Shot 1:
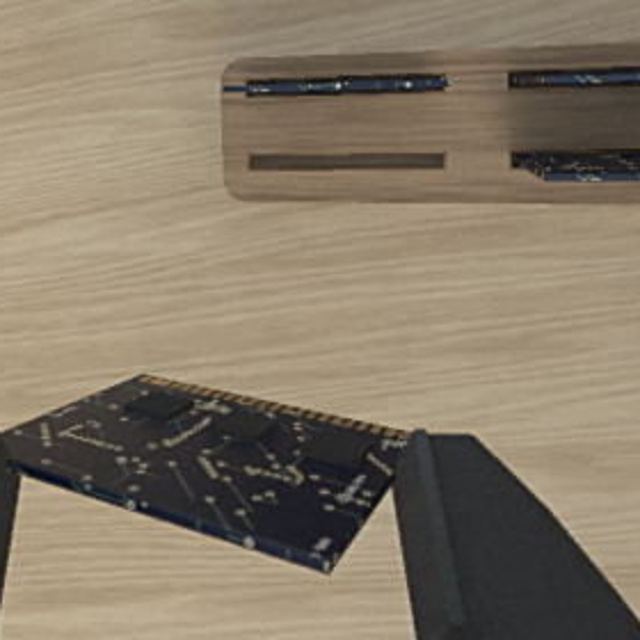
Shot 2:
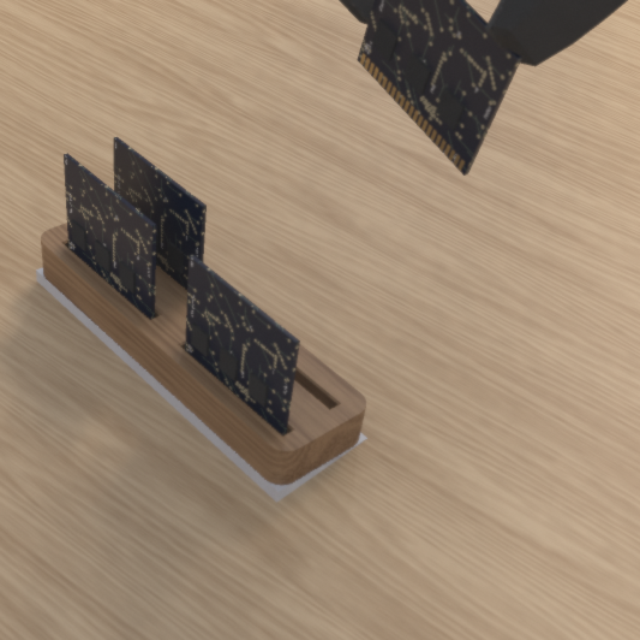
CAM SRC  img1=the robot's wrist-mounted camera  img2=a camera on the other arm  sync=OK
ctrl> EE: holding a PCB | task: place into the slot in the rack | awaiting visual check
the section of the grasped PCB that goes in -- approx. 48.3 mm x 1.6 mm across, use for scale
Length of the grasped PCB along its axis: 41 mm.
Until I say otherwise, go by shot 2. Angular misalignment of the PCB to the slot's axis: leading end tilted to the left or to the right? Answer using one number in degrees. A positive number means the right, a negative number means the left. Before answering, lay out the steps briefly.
Leading end at (411, 116)
30 mm back along its center line: (443, 30)
If it were straight, that would be at (432, 10)
The difference has a component of 12.7 px to the right
At about 3.86 px/mm, that's 12.7 / 3.86 = 3.3 mm
Its back end leans asin(3.3 / 30) = 6° that way, so its leading end points to the left
=> -6
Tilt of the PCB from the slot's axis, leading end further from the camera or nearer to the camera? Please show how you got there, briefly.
If it were straight, the PCB would be seen about 62° from end-on
It's seen about 48° from end-on
Its back end leans 62 - 48 = 14° nearer to the camera, so its leading end points further from the camera
=> further
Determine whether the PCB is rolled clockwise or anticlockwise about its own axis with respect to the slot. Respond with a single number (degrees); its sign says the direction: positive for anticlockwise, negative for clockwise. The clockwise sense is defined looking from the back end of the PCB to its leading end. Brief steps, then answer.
Across its leading end, its midline runs from (359, 60) to (464, 174)
Matched to the slot, that would run from (357, 62) to (467, 172)
So it's rolled about 3° clockwise
=> -3
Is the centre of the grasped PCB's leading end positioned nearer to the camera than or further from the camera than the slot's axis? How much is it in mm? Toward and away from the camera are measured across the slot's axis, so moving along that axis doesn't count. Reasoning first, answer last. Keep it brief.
Leading end at (411, 116), slot at (281, 361)
Gap along the axis ≈ 81.9 mm
Pushed straight in, it lands at (365, 339)
Its miss has a component of 36.1 px further from the camera
Scale that way ≈ 1.97 px/mm
Offset = 36.1 / 1.97 = 18.3 mm
=> further, 18.3 mm
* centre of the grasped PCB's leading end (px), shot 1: (268, 405)
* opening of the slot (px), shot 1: (343, 161)
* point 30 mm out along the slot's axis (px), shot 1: (336, 174)
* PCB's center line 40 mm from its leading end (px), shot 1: (128, 498)
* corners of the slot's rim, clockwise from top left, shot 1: (248, 154), (443, 153), (443, 167), (248, 168)
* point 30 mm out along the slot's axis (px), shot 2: (291, 287)
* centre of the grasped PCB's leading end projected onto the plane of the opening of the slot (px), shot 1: (314, 276)
